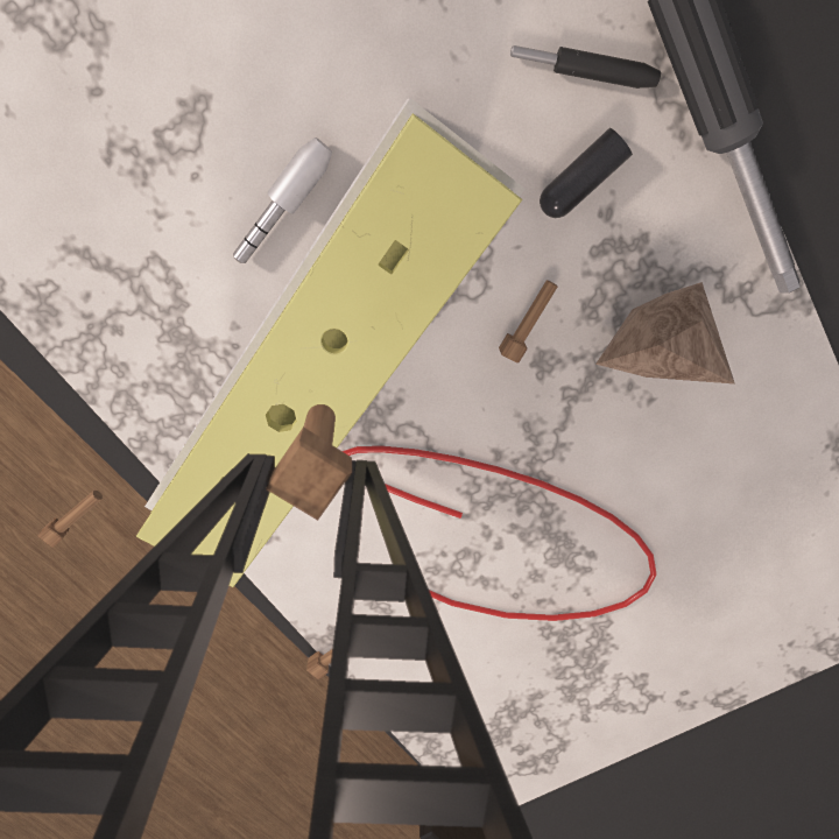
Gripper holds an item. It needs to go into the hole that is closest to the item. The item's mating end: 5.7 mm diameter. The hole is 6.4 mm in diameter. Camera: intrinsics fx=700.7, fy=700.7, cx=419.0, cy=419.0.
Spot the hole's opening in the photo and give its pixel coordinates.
(334, 341)
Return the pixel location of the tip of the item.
(321, 417)
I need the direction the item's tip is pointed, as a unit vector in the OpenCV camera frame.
[-0.09, -0.26, 0.96]
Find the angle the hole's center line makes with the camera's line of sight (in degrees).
19°
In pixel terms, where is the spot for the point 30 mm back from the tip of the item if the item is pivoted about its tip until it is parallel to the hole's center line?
(301, 495)
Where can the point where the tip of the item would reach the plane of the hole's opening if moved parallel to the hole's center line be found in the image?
(337, 353)
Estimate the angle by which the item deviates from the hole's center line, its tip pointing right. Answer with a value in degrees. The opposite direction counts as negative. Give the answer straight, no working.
-1
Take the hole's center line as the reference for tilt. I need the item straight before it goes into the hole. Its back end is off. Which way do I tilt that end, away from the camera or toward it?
Away from the camera.
